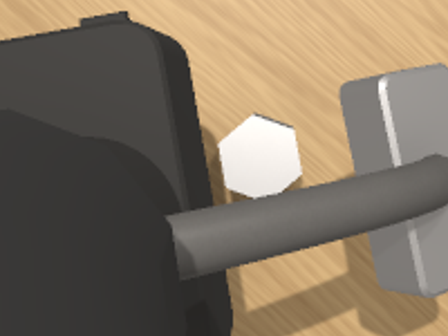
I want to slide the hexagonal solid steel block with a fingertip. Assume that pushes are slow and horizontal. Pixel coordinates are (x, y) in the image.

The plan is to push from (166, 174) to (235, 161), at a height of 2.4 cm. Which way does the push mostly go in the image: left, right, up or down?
right

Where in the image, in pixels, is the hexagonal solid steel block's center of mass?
(261, 155)

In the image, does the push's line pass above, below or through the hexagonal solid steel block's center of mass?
Through it

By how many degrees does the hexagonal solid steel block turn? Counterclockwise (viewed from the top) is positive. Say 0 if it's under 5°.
0
